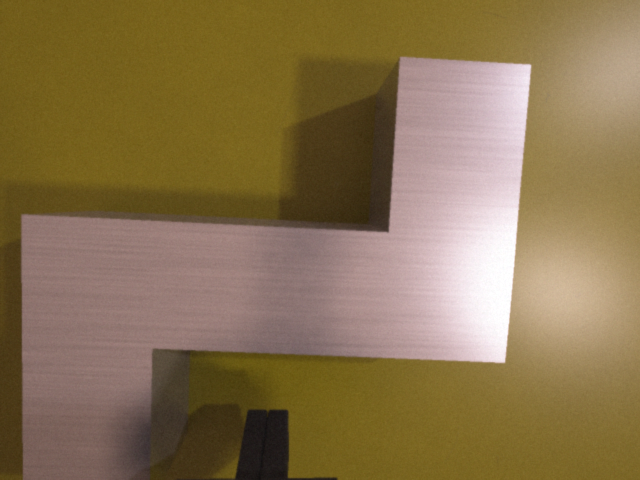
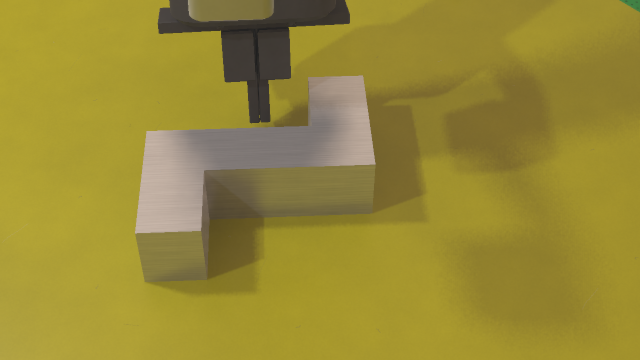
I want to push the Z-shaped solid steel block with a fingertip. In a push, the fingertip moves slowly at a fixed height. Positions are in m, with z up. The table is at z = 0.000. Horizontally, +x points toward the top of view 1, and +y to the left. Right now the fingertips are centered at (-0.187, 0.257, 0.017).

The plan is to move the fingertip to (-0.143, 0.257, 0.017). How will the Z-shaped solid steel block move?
It slides along with almost no turn.
